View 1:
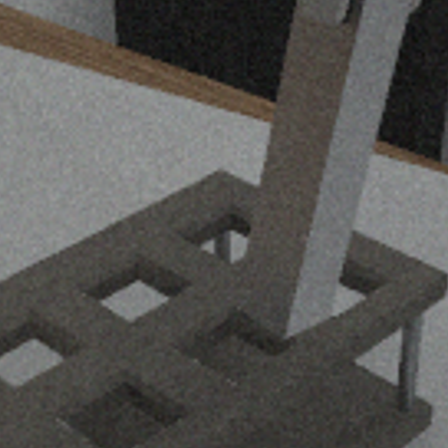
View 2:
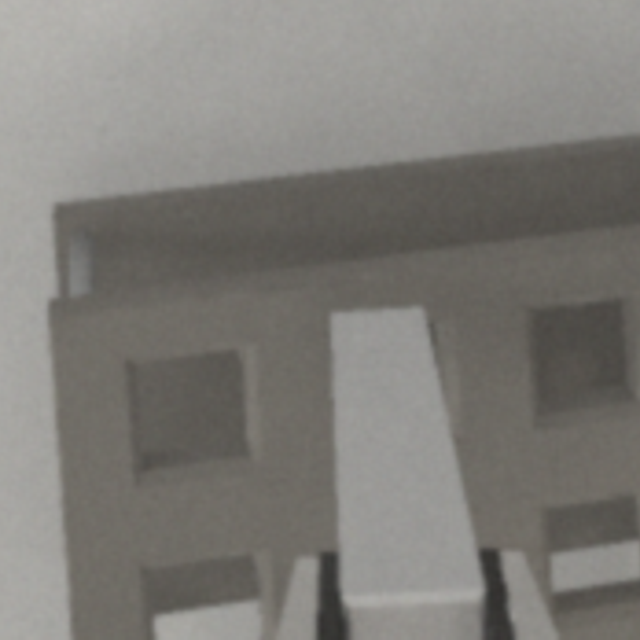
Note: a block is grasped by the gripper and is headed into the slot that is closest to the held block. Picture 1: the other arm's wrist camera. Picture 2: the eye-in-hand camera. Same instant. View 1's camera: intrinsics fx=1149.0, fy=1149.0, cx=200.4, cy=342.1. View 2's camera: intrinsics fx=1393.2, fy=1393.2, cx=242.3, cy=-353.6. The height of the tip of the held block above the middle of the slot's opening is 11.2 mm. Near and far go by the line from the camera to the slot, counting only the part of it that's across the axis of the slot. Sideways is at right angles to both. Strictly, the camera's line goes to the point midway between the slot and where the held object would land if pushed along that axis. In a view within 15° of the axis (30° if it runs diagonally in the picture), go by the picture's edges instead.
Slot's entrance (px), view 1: (232, 342)
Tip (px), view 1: (281, 314)
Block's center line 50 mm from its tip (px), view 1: (329, 105)
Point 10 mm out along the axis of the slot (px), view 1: (232, 307)
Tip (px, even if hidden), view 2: (380, 356)
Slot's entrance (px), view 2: (395, 387)
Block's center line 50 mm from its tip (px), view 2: (400, 514)
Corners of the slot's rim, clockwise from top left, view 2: (339, 340), (443, 326), (451, 433), (347, 448)
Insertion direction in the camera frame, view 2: [-0.12, 0.02, 0.99]
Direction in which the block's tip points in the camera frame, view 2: [0.05, 0.11, 0.99]
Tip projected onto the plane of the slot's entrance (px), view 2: (366, 324)
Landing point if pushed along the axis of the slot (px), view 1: (281, 354)
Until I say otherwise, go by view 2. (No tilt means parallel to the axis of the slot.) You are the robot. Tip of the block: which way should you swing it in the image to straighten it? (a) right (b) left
b
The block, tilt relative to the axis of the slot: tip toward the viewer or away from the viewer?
Away
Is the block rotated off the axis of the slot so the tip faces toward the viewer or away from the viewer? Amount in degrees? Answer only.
Away, 9°
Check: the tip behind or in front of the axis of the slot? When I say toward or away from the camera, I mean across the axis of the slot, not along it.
In front
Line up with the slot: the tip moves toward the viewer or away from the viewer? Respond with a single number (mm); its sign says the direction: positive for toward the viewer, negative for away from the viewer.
-12.0
